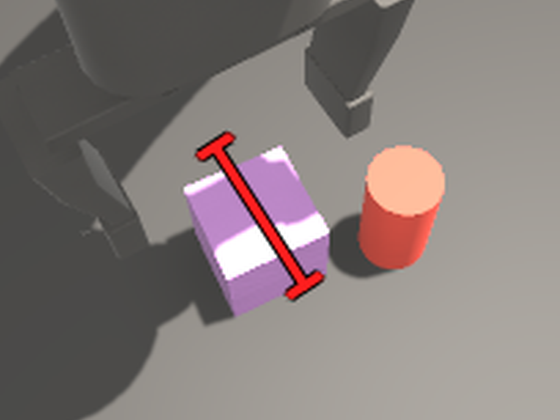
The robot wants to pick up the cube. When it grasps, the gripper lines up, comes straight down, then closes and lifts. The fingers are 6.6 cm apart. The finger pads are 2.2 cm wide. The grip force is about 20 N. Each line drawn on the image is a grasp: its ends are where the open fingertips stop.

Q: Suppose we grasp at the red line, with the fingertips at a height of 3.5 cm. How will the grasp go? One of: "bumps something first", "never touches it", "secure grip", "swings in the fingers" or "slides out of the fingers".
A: secure grip
